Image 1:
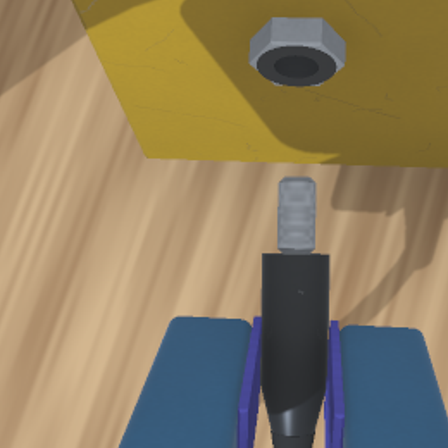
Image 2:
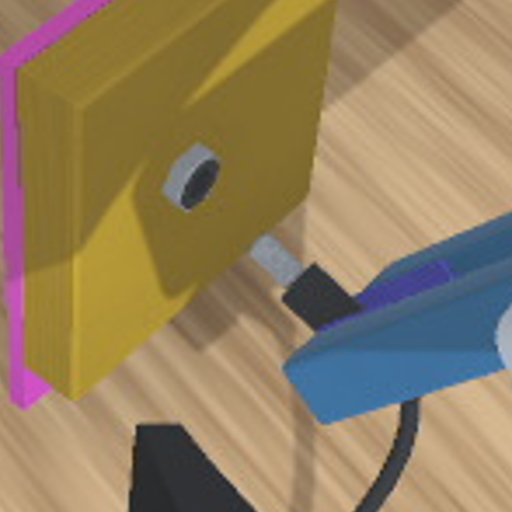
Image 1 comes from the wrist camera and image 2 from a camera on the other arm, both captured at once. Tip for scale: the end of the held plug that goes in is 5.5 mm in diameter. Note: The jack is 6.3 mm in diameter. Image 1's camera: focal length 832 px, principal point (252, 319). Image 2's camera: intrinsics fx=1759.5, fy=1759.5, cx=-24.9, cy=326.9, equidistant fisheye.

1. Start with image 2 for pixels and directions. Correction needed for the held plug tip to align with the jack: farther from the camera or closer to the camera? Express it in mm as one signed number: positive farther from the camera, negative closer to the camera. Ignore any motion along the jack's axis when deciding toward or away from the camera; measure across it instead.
-5.8
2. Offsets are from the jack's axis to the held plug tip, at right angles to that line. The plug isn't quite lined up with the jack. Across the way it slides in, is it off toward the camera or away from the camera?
away
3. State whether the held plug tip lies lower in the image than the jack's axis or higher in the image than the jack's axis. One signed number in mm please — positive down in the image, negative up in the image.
3.5
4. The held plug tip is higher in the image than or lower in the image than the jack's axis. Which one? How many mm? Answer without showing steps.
lower, 3.5 mm
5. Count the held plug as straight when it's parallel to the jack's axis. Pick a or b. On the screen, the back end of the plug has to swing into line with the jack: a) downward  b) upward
b
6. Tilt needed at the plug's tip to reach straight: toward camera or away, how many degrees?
Away, 16°
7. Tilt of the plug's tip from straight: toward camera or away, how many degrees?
Toward, 16°
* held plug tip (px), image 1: (297, 177)
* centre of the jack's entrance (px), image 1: (296, 66)
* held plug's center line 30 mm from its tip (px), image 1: (293, 382)
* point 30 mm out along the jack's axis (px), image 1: (284, 274)
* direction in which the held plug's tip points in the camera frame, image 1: [0.01, -0.99, -0.10]
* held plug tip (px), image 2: (255, 241)
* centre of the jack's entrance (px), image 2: (200, 183)
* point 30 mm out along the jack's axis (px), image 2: (325, 265)
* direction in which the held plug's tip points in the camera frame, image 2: [-0.71, -0.68, 0.18]
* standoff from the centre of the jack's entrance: 13.6 mm
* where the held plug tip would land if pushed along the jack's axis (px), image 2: (200, 205)
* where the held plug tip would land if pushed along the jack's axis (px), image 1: (302, 90)
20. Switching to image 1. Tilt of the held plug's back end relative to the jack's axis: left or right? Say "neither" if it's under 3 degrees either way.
neither
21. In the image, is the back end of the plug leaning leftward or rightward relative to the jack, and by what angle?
Rightward, 2°
